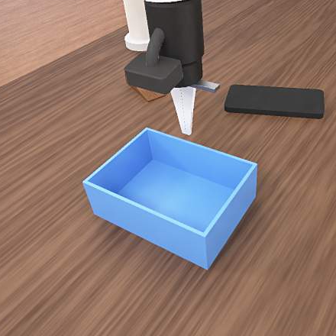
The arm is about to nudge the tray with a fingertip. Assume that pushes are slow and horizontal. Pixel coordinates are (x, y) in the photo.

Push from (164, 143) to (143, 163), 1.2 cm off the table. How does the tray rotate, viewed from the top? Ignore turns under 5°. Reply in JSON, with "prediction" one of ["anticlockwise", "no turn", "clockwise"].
{"prediction": "anticlockwise"}
